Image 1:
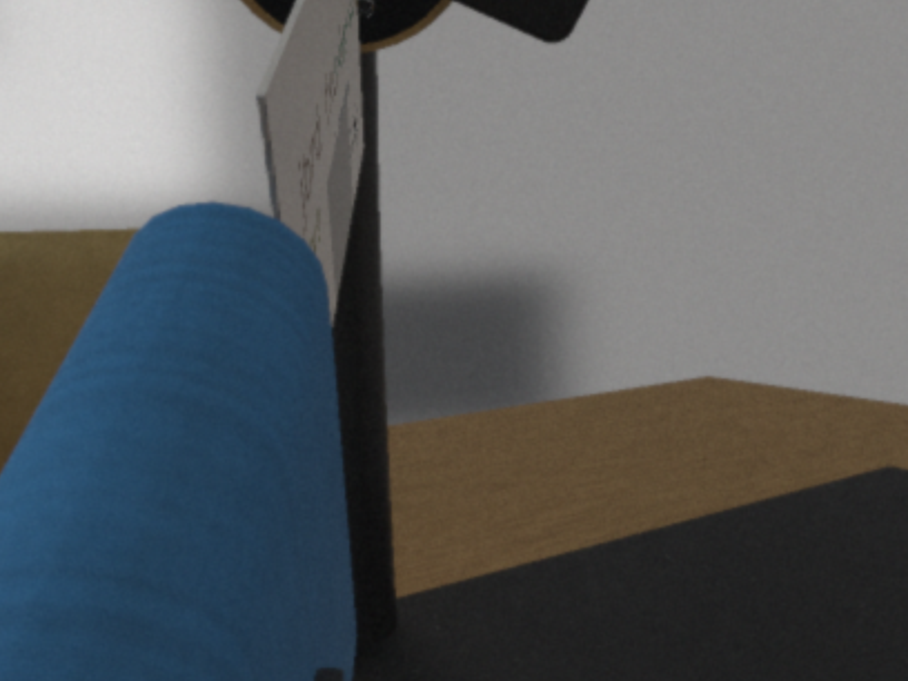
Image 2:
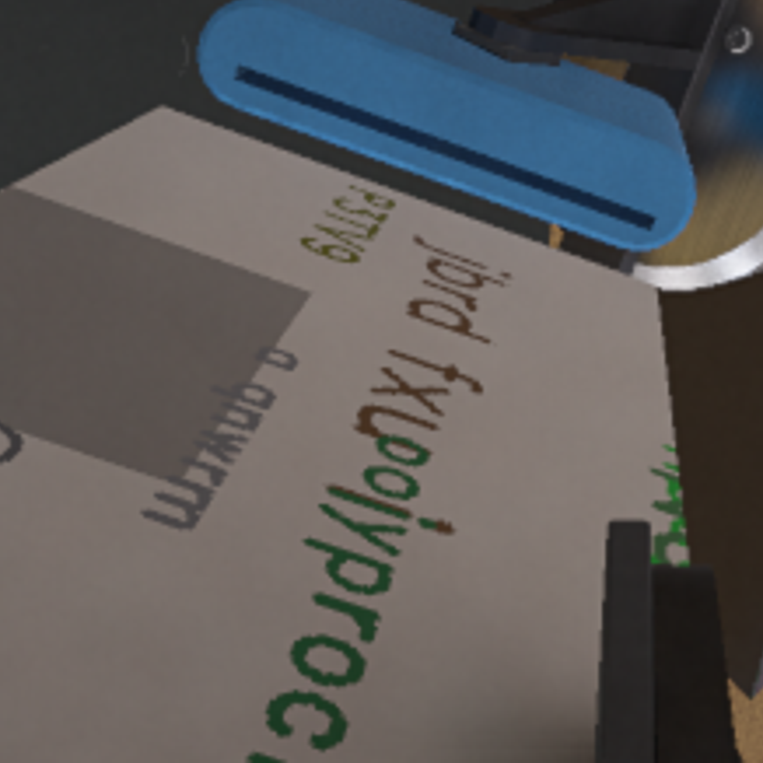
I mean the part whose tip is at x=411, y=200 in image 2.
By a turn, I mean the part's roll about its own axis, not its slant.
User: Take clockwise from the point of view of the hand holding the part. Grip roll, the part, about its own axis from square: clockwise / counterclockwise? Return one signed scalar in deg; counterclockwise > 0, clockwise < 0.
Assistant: -18
